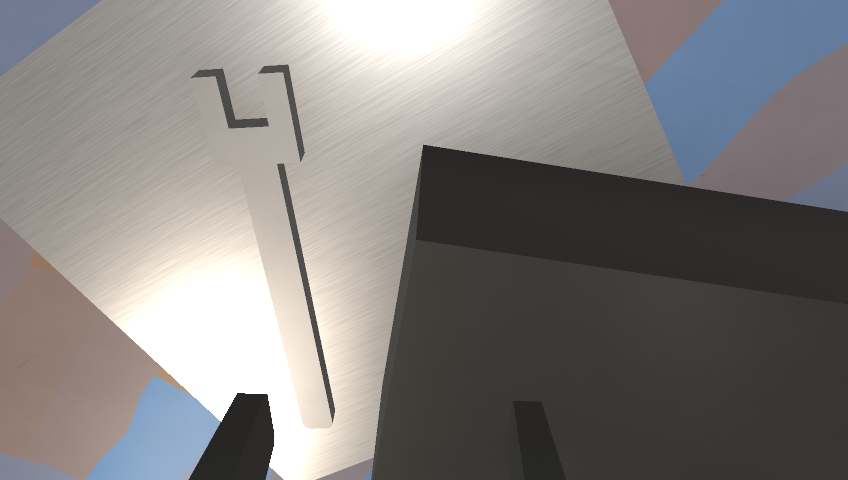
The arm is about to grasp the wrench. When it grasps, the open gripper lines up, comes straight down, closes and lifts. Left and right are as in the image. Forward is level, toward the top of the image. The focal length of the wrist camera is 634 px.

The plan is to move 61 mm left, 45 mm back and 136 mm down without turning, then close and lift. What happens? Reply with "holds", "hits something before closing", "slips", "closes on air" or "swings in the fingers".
holds
